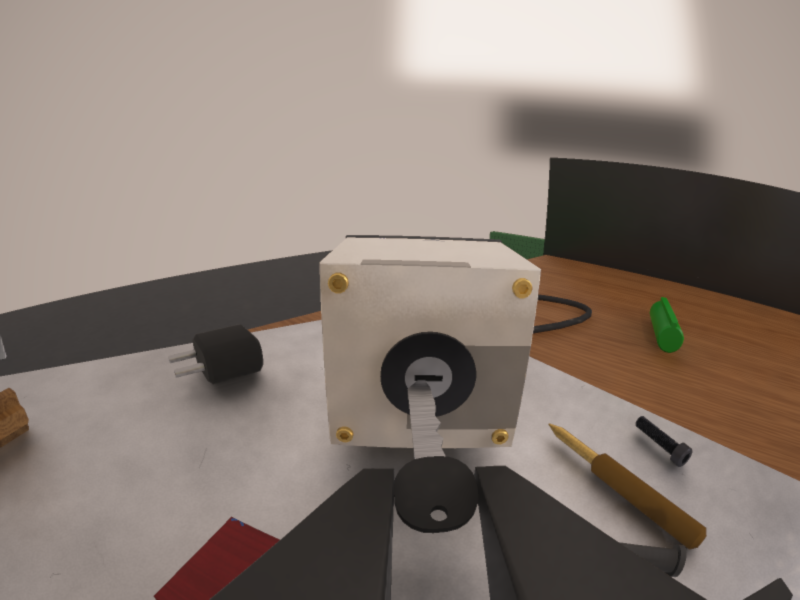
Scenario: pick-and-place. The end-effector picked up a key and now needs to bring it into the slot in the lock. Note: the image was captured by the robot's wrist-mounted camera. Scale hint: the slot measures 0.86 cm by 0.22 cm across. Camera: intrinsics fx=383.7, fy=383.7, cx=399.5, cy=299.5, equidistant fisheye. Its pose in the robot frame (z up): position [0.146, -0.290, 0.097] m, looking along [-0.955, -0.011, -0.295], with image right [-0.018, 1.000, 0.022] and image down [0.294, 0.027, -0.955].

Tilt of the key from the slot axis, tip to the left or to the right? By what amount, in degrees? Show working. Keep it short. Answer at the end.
Tip at (420, 382)
30 mm back along its center line: (432, 470)
If it were straight, that would be at (424, 445)
The difference has a component of 6.2 px to the right
At about 4.22 px/mm, that's 6.2 / 4.22 = 1.5 mm
Its tail end leans asin(1.5 / 30) = 3° that way, so its tip points to the left
Final answer: left, 3°

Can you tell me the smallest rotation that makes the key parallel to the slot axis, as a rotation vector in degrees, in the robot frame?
[0, -18, -5]

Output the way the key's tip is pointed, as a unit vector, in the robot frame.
[-0.95, -0.09, 0.31]

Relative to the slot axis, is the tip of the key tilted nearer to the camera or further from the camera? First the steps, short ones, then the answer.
If it were straight, the key would be seen about 30° from end-on
It's seen about 48° from end-on
Its tail end leans 48 - 30 = 18° further from the camera, so its tip points nearer to the camera
Final answer: nearer

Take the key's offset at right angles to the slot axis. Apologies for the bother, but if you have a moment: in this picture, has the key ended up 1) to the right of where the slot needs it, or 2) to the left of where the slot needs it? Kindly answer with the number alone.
2

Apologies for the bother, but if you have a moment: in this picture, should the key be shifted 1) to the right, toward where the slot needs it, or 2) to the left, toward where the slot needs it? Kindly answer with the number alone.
1

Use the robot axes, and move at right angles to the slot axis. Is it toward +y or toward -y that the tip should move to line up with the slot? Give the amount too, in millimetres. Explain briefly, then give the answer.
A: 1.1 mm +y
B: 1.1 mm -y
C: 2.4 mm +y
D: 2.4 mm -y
Move to the right ≈ 2.5 mm, along [0.00, 0.99, 0.12]
Move further from the camera ≈ -0.3 mm, along [0.00, 0.12, -0.99]
y: 2.5 × 0.99 + -0.3 × 0.12 = 2.4 mm
Final answer: C

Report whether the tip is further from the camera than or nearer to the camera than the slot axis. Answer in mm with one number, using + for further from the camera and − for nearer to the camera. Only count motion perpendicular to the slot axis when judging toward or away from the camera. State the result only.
0.3

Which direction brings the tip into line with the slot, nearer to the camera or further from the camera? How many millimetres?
nearer, 0.3 mm

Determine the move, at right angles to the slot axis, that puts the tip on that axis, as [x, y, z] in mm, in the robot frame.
[0.0, 2.4, 0.6]

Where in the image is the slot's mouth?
(428, 378)

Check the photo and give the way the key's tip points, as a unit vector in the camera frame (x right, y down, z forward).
[-0.06, -0.58, 0.82]

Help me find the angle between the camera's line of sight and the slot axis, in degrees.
29°

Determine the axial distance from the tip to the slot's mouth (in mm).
1.9 mm

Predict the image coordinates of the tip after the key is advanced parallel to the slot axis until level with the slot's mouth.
(420, 379)

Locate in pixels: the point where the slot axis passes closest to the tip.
(428, 381)

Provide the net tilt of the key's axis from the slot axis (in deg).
19°
